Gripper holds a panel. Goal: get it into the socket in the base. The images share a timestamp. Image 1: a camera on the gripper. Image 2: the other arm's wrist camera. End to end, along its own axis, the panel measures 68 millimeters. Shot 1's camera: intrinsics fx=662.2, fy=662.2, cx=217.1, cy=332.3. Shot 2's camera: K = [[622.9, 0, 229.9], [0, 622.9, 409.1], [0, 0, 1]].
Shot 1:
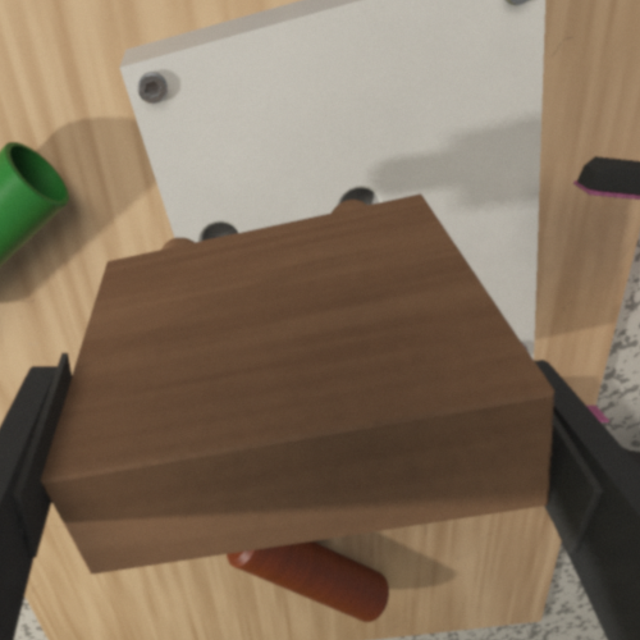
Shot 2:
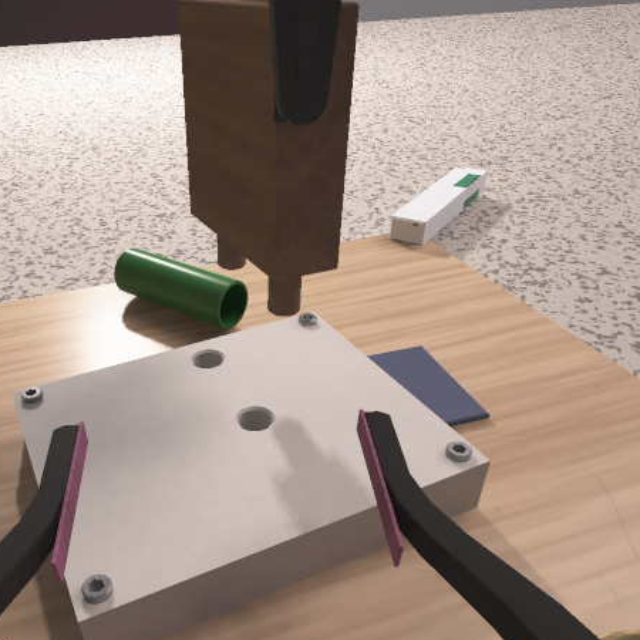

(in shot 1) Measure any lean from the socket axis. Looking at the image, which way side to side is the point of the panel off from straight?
Right
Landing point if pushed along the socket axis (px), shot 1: [253, 184]
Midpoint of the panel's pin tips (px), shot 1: [264, 237]
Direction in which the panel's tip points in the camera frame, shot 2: [0.02, 0.82, 0.58]
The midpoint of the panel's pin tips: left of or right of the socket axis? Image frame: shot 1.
Left
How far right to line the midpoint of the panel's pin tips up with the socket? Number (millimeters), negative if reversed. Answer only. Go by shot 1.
6.0
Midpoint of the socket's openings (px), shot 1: [289, 224]
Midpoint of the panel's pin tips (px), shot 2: [256, 286]
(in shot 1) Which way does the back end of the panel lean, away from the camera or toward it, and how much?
Toward the camera, 2 degrees.
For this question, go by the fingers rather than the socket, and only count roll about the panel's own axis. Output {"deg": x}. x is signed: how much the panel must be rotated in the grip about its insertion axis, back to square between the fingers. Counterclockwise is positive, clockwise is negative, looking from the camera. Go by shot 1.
{"deg": -12}
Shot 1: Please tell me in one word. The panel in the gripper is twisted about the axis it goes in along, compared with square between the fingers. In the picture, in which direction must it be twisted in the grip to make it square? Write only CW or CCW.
CW
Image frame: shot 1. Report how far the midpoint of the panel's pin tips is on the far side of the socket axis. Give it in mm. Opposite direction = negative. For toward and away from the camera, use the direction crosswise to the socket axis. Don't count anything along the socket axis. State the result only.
-12.5
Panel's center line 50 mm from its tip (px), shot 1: [284, 395]
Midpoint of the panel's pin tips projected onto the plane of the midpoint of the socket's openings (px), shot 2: [257, 365]
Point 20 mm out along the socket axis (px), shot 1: [300, 265]
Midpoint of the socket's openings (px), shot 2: [229, 386]
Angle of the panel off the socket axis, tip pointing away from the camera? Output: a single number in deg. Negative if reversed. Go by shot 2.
-3
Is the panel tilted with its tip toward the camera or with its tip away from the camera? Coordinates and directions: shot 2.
It's tilted 3° with its tip toward the camera.
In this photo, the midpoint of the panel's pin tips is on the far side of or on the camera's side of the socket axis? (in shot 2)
Far side
